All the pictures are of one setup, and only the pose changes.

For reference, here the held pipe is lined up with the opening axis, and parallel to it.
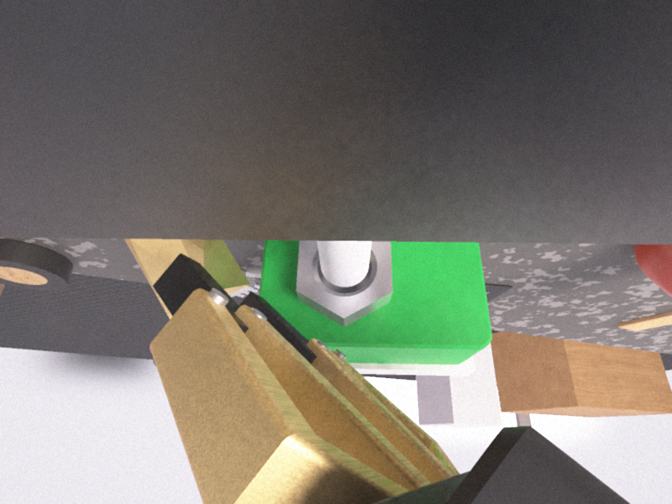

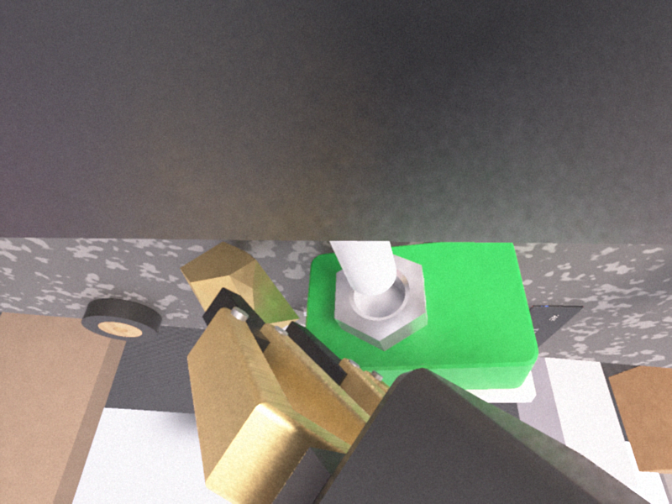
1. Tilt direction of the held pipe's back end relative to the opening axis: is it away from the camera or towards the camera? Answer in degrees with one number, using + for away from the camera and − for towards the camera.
0

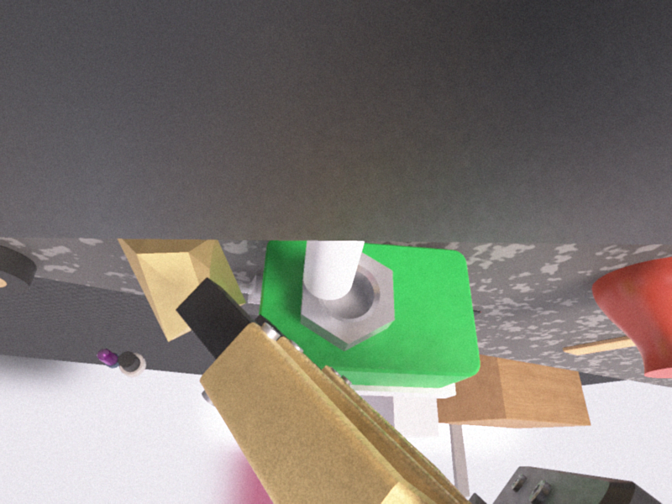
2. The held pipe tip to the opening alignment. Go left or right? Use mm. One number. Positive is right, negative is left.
+9.5
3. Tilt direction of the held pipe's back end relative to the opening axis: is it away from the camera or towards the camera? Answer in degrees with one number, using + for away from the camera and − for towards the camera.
+9
